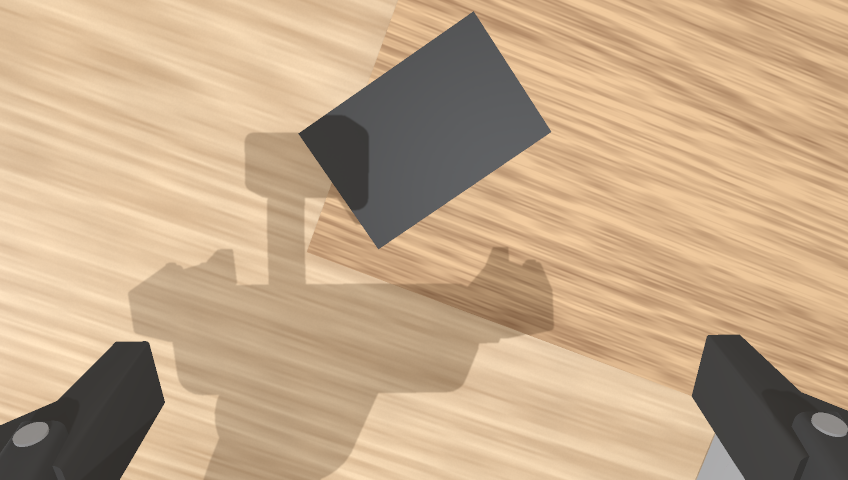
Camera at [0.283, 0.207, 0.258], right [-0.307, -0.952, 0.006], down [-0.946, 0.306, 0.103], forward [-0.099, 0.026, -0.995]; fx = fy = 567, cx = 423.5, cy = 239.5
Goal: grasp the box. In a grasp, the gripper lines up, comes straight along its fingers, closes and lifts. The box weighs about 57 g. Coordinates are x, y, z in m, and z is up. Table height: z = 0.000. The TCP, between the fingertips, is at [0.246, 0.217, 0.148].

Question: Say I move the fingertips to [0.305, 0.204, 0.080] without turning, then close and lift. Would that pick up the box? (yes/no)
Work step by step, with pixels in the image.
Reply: Open fingertips: [232, 111] and [584, 108]
Their height above the table: 0.080 m
Way in: clear.
The fingers overlap it by 0.013 m from their tips.
Width at the pads: 0.074 m
Once gripped, the pads press on it head-on.
Weight: about 57 g
Center of mass: [424, 143]
The pads can hold that.
Answer: yes

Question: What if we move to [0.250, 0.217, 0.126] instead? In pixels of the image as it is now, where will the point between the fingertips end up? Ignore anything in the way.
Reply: [423, 327]

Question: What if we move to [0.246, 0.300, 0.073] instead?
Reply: [190, 371]

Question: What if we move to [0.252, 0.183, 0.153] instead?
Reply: [593, 297]

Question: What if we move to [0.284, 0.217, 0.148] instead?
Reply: [370, 194]

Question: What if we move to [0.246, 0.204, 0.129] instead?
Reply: [482, 326]

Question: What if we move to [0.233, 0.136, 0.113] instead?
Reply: [738, 281]

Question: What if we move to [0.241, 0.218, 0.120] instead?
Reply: [429, 355]
